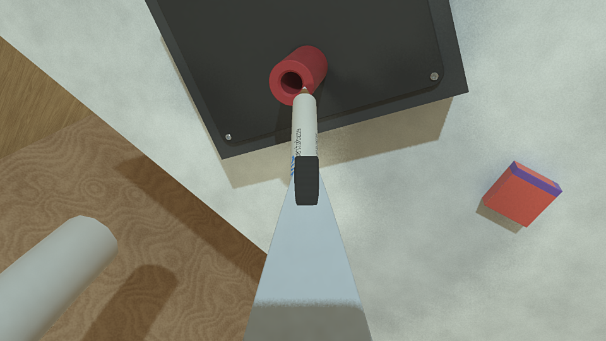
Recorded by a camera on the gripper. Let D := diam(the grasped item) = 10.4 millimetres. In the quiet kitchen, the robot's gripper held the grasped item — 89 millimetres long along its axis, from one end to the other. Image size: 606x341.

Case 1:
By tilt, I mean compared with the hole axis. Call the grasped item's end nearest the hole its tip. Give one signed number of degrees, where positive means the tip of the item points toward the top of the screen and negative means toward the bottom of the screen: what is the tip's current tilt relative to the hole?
13

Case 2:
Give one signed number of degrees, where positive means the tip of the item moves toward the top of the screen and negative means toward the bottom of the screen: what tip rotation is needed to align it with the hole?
-13

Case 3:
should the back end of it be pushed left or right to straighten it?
left

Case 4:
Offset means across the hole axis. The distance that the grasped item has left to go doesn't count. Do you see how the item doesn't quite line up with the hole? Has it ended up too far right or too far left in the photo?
It's ended up too far right.

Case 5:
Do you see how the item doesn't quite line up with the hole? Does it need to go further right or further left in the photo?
It needs to go further left.

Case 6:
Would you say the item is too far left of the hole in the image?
No
